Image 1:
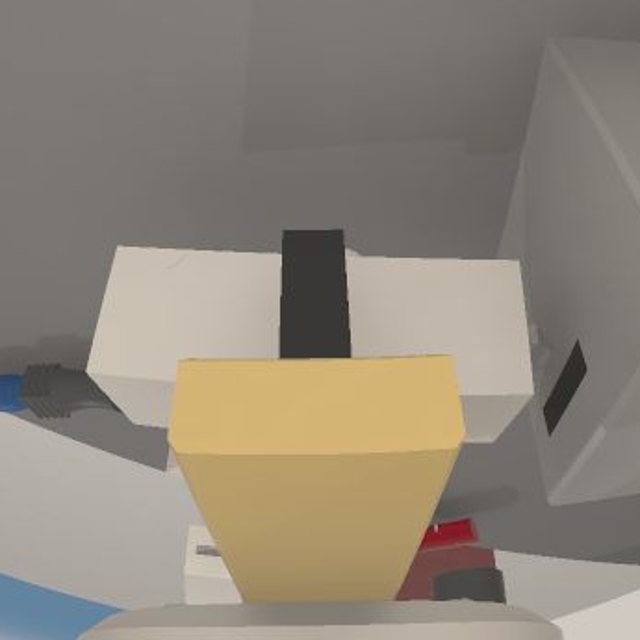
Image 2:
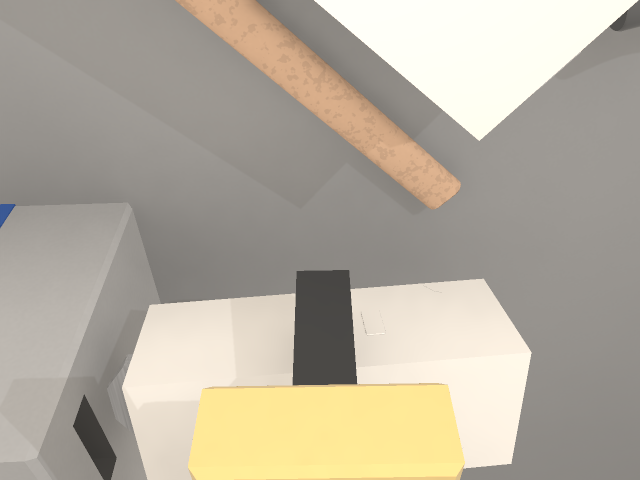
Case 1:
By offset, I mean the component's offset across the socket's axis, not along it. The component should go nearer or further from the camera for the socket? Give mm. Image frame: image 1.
Nearer, 5.3 mm.
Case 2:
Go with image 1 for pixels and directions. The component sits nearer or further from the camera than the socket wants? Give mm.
Further, 5.3 mm.
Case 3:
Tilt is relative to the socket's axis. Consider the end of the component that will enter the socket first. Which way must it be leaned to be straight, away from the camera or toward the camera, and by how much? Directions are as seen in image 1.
Away from the camera, 2°
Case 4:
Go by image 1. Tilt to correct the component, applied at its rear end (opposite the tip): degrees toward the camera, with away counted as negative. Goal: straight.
2°
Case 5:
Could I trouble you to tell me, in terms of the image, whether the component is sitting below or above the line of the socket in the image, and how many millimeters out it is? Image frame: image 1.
Above, 6.4 mm
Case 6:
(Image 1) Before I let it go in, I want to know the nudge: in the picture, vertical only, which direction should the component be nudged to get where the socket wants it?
Down
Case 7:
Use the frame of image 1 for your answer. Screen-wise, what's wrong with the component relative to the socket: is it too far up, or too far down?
It's too far up on the screen.
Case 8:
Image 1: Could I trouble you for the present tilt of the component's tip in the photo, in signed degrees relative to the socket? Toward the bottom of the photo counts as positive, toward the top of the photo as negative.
+3°
